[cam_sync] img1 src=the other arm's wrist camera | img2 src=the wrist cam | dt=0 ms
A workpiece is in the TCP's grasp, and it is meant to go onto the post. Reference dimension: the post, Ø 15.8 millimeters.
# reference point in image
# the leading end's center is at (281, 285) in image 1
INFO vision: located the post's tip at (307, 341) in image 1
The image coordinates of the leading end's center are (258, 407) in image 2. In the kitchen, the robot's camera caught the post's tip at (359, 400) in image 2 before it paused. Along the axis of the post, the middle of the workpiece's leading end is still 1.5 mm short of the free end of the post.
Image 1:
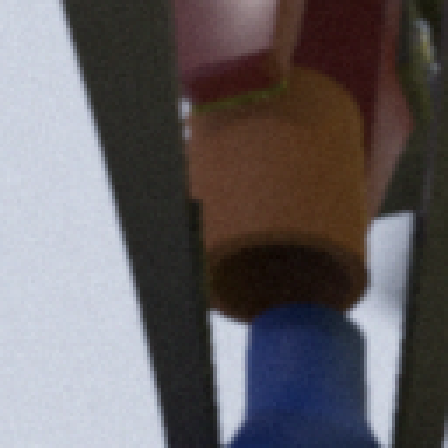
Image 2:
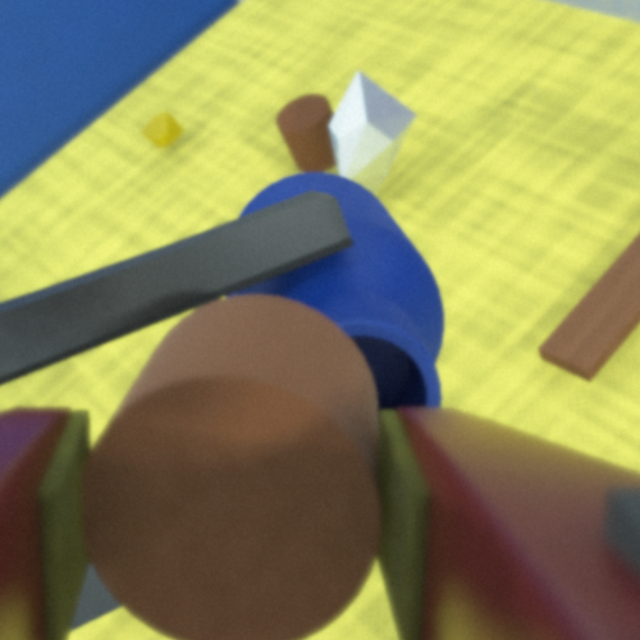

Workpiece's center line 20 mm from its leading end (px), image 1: (275, 142)
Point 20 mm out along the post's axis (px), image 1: (308, 216)
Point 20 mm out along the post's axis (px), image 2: (389, 497)
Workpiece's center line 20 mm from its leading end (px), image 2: (230, 506)
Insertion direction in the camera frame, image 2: [0.00, -0.27, 0.96]
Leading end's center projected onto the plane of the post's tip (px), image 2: (257, 402)
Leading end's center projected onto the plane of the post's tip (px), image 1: (281, 295)
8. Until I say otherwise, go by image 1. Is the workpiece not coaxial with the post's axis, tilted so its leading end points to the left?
No
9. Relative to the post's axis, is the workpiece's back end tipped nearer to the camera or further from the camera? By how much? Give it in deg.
Nearer, 7 deg
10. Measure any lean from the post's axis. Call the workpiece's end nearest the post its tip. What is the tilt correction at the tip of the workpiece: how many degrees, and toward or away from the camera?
7° toward the camera
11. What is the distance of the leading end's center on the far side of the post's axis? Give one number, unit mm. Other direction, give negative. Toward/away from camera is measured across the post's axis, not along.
-9.0
